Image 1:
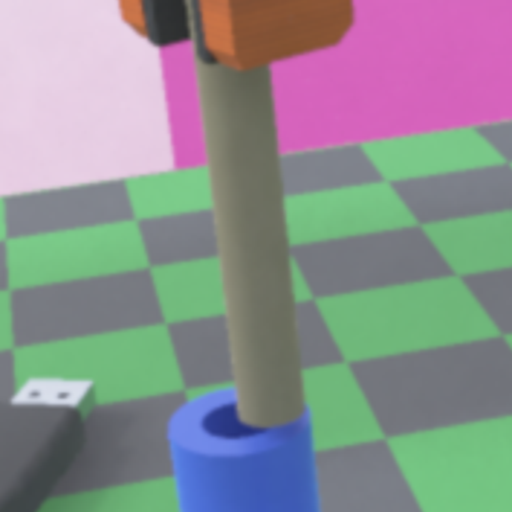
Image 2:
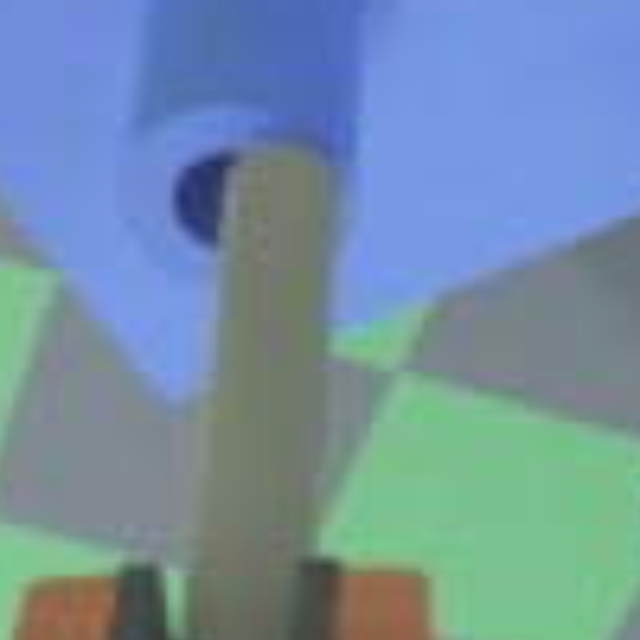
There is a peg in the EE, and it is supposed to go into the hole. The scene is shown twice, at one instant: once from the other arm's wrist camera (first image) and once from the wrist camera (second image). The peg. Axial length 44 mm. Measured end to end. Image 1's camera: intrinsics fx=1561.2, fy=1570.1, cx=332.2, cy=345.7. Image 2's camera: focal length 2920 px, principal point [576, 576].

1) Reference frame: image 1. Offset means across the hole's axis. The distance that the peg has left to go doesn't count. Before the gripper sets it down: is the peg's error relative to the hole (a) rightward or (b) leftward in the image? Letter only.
a

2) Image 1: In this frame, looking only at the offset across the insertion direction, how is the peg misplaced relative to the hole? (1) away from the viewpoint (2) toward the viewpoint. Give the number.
2

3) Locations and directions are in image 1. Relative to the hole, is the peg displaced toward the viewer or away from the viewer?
Toward the viewer

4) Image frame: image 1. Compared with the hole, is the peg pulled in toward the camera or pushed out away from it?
Pulled in
